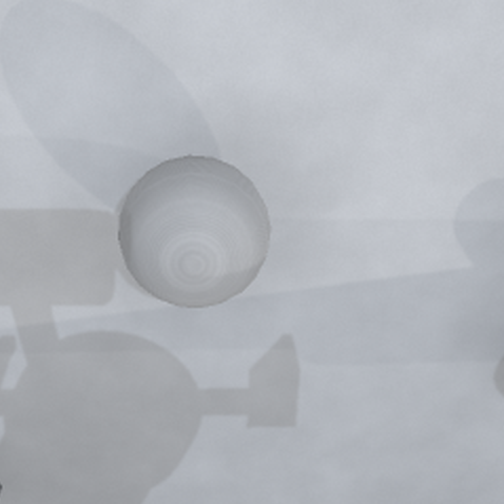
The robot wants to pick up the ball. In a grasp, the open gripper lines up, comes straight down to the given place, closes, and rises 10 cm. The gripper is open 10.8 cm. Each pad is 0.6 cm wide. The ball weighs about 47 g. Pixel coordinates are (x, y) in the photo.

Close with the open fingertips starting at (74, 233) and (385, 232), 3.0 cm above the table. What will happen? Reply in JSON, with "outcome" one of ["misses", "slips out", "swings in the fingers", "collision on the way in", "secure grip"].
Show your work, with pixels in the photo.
Way in: clear.
The fingers overlap it by 2.3 cm from their tips.
Width at the pads: 5.1 cm
Once gripped, the pads press on it about 10° from head-on.
Weight: about 47 g
Center of mass: (194, 232), 0.2 cm horizontally from the middle of where it's gripped
The pads can hold that.
Answer: {"outcome": "secure grip"}
